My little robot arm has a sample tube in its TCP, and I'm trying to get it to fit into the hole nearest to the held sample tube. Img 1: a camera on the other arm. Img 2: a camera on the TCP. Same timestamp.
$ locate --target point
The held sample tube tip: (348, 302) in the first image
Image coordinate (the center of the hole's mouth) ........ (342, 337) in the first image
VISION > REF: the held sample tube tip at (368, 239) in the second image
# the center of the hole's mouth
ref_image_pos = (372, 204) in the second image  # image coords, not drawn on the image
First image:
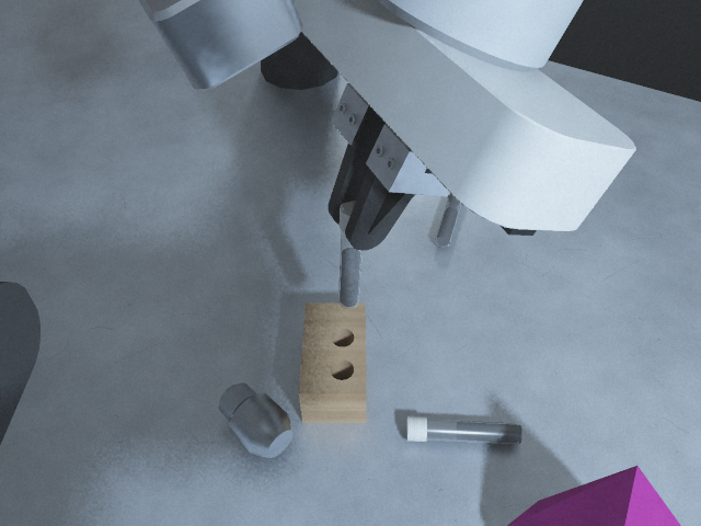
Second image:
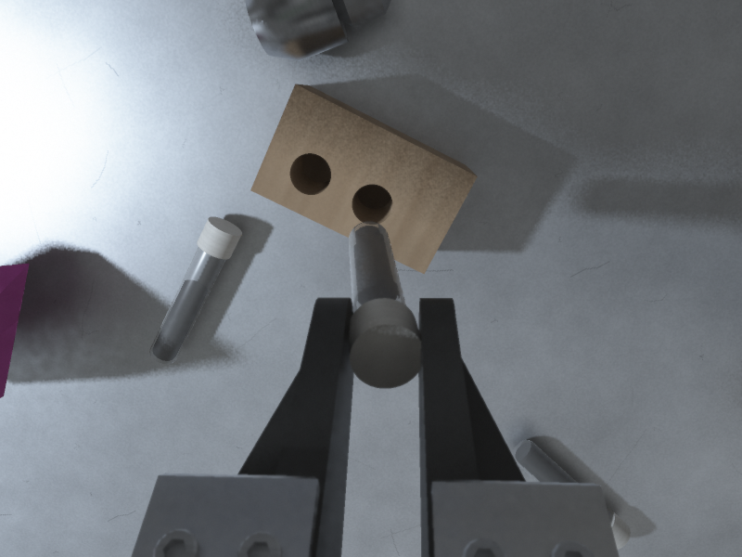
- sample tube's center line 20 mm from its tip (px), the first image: (350, 267)
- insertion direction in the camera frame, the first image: [0.01, 0.69, 0.72]
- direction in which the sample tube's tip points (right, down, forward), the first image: [-0.04, 0.78, 0.63]
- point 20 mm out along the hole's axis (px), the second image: (369, 220)
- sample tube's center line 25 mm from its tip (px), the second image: (375, 285)
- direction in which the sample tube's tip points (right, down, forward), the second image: [-0.06, -0.41, 0.91]
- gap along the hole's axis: 23.6 mm
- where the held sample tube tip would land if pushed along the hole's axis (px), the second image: (372, 217)
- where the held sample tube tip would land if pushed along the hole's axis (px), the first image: (349, 335)
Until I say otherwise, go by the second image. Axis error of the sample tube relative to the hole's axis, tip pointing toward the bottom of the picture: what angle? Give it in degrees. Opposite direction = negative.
-6
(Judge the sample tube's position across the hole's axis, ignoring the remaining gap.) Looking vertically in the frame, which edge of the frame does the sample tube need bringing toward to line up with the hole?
The top edge
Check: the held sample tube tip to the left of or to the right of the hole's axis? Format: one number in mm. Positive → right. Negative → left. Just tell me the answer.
-0.1
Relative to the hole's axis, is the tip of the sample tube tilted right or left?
left
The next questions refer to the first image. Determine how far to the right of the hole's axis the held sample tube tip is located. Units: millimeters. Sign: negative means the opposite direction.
3.2
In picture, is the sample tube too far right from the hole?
Yes
